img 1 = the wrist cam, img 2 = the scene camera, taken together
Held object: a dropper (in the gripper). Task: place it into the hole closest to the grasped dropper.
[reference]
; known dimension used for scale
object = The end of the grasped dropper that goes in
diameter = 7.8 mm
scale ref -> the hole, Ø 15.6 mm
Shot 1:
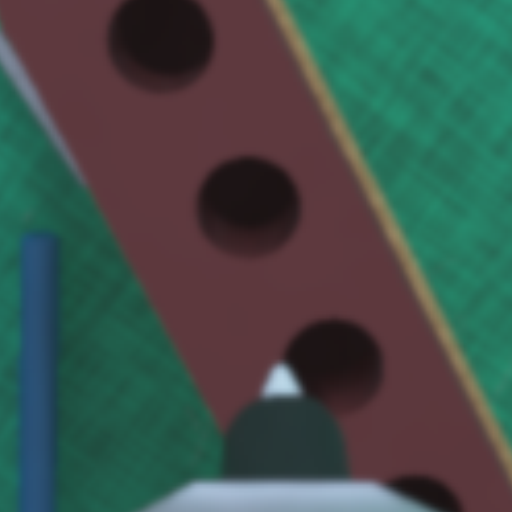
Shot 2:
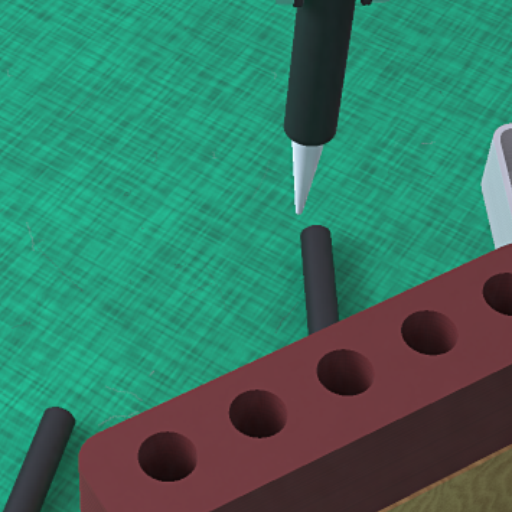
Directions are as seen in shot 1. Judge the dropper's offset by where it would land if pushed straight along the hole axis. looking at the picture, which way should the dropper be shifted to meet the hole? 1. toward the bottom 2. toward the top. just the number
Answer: 2
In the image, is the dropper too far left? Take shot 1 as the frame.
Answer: No
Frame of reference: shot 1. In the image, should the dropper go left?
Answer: Yes
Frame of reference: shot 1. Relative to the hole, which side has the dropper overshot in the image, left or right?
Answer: Right
